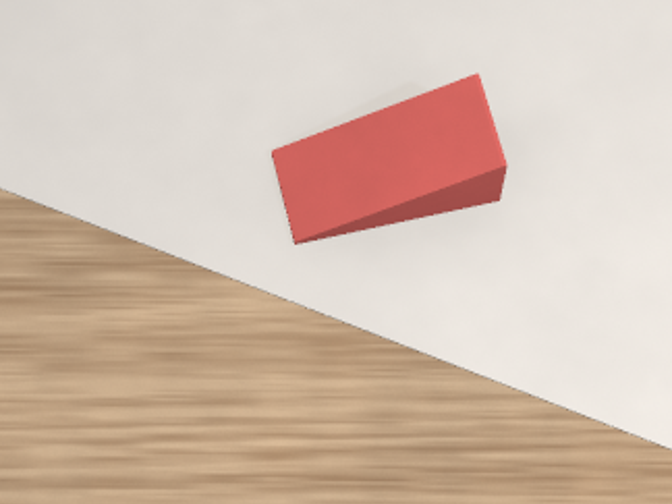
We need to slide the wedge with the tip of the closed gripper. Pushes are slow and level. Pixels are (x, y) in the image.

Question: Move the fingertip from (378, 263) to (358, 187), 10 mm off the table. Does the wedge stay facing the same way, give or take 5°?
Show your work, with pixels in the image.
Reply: In the image, it goes mostly up.
The center of mass is at (415, 158).
The push's line passes left of the center of mass.
Pushing up, left of the center of mass, turns it clockwise.
Answer: No.
